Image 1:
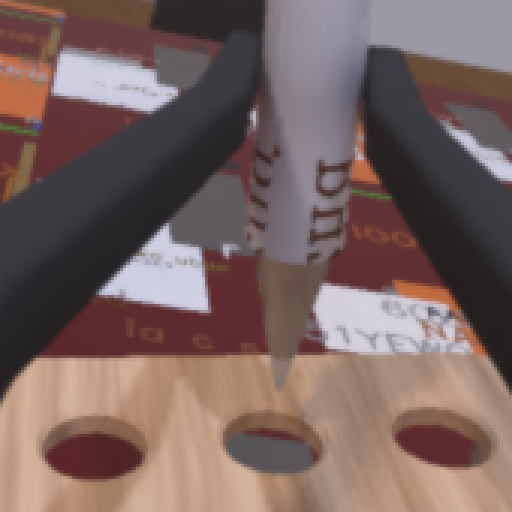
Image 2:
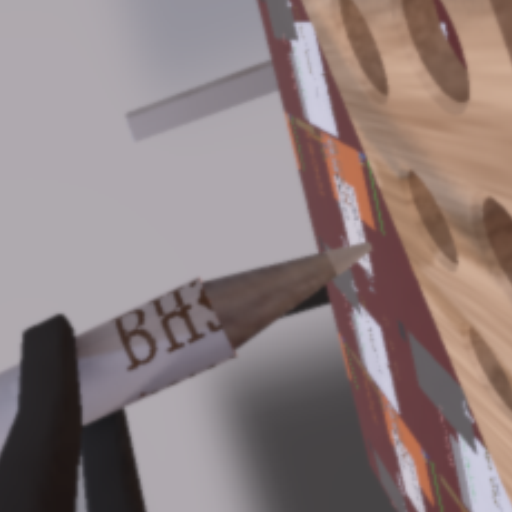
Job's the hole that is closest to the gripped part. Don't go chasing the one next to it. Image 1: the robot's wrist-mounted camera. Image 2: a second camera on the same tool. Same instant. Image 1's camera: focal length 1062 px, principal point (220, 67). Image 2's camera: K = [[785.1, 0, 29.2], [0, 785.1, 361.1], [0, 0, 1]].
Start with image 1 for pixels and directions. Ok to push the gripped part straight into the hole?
Yes. It's lined up and straight, so slide it straight in.
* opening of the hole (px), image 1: (273, 436)
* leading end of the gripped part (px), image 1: (278, 387)
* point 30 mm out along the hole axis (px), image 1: (289, 285)
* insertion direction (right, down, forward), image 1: [-0.07, 0.95, 0.30]
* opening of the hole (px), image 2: (427, 219)
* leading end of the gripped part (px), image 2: (370, 245)
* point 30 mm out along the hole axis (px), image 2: (261, 296)
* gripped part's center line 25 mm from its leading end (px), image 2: (235, 308)
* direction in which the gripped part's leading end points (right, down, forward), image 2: [0.87, -0.42, -0.27]
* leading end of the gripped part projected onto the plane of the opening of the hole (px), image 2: (427, 219)
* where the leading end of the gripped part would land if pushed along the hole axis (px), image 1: (273, 436)
